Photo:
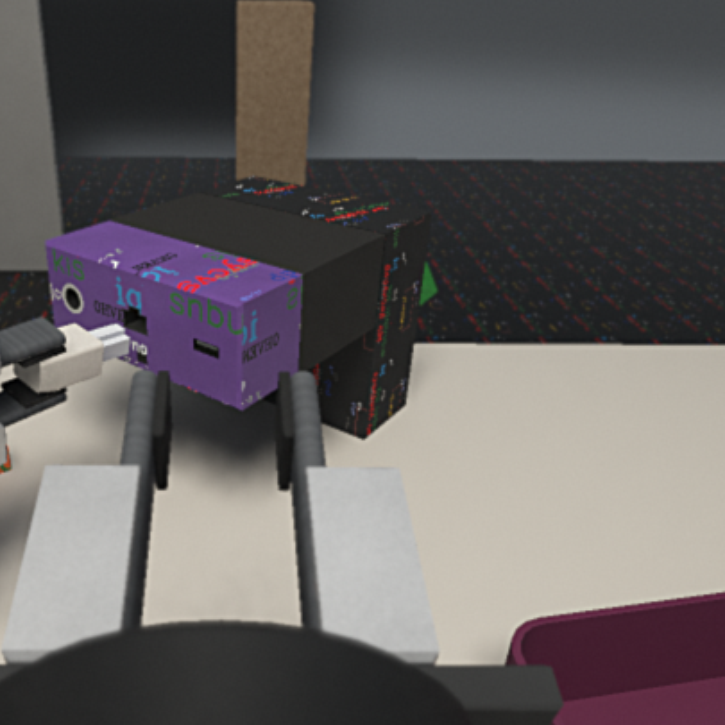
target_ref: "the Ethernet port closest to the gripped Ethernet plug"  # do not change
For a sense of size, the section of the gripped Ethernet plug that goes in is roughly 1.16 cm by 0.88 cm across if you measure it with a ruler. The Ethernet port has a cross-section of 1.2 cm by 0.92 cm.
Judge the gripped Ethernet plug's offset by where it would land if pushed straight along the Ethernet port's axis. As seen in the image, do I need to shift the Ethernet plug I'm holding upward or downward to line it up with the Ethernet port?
upward
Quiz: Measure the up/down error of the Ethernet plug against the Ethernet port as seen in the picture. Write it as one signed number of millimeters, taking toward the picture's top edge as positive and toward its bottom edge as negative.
-4 mm
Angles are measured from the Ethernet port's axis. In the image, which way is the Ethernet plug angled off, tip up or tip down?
Tip down
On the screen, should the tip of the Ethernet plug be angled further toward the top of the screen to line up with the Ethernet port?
Yes
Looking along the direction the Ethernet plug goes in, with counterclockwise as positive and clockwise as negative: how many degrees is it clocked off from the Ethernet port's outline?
-8.6°
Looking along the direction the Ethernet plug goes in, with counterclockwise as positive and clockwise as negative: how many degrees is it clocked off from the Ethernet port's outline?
-8.6°
